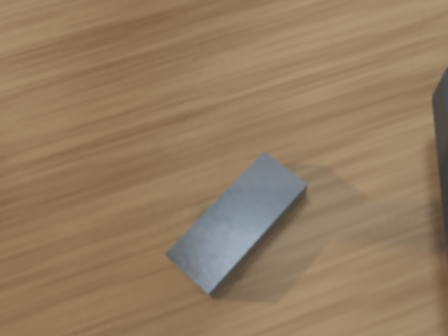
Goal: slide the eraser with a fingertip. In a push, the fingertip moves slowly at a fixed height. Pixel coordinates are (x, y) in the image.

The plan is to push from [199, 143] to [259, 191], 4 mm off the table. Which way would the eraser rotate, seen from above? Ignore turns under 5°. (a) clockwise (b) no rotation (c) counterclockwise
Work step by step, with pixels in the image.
In the image, it goes mostly right.
The center of mass is at [239, 223].
The push's line passes above the center of mass.
Pushing right, above the center of mass, turns it clockwise.
Answer: a
